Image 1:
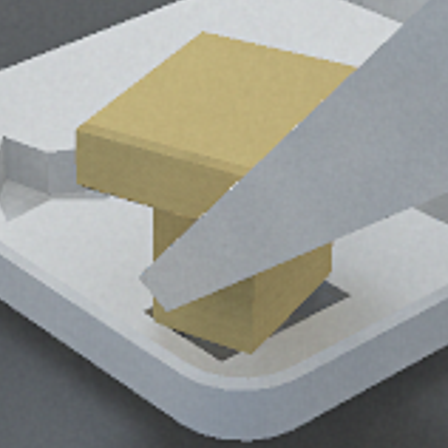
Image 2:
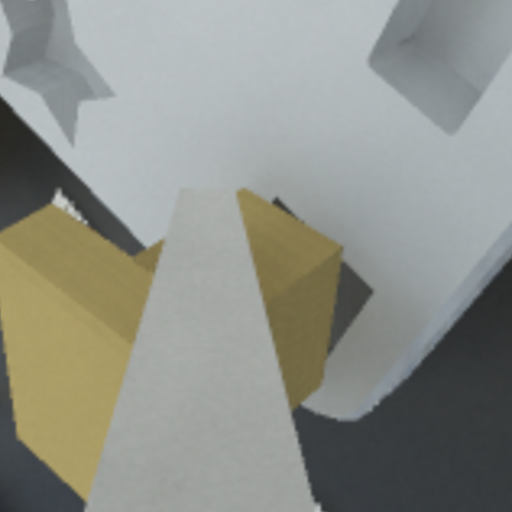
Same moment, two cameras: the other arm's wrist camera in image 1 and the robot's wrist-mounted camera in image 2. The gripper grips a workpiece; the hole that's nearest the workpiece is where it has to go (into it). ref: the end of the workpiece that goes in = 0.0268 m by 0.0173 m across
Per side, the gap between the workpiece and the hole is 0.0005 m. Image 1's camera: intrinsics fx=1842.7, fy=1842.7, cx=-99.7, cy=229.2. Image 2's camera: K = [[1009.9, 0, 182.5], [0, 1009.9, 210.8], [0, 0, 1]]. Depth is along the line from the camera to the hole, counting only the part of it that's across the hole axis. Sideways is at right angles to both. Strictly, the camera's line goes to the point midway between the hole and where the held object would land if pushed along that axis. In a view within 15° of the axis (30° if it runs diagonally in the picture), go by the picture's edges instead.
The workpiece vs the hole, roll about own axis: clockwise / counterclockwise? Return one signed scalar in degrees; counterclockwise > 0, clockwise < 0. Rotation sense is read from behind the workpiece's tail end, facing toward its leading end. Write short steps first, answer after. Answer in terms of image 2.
Across its leading end, its midline runs from (239, 259) to (332, 320)
Matched to the hole, that would run from (242, 247) to (327, 332)
So it's rolled about 18° counterclockwise
So: 18

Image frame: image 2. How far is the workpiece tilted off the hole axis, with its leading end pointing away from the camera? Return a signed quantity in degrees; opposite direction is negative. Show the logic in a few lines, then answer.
If it were straight, the workpiece would be seen about 54° from end-on
It's seen about 54° from end-on
Its tail end leans 54 - 54 = 0°
So: 0

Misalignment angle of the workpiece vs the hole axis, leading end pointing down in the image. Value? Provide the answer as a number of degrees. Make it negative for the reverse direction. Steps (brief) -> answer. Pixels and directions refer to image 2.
Leading end at (284, 288)
30 mm back along its center line: (127, 404)
If it were straight, that would be at (127, 404)
The difference has a component of 0.0 px up in the image
At about 8.05 px/mm, that's 0.0 / 8.05 = 0.0 mm
Its tail end leans asin(0.0 / 30) = 0° that way
So: 0

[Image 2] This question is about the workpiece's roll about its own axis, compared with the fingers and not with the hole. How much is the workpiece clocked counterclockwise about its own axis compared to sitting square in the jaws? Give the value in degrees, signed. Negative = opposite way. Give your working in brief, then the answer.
Across its leading end, its midline runs from (239, 259) to (332, 320)
Square in the fingers, that would run from (239, 260) to (332, 319)
So it's rolled about 1° clockwise
So: -1

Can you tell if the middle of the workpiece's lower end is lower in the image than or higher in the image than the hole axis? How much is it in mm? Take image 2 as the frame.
Higher, 1.6 mm

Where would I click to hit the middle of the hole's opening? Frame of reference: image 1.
(247, 303)

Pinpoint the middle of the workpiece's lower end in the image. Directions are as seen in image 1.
(243, 297)

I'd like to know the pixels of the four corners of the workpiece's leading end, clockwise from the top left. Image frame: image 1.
(153, 322), (236, 244), (331, 272), (251, 354)

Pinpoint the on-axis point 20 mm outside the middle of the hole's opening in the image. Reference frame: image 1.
(249, 195)

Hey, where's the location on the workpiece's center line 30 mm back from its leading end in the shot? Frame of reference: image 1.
(247, 132)

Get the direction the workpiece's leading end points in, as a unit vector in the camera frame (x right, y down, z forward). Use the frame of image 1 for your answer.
[0.08, 0.85, 0.52]

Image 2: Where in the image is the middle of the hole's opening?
(290, 298)

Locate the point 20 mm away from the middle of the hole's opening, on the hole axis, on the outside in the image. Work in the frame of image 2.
(191, 372)

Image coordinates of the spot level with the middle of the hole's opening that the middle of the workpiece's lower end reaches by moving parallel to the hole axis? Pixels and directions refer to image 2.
(284, 288)

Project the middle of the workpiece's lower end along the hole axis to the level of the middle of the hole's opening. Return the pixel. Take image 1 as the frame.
(243, 297)
